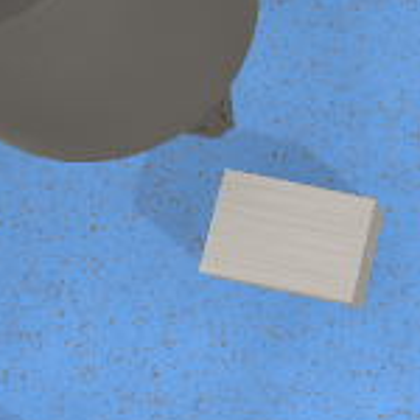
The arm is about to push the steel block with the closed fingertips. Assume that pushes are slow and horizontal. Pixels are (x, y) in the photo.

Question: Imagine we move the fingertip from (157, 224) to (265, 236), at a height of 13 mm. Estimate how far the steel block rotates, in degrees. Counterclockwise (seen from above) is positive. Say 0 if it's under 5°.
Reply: 0
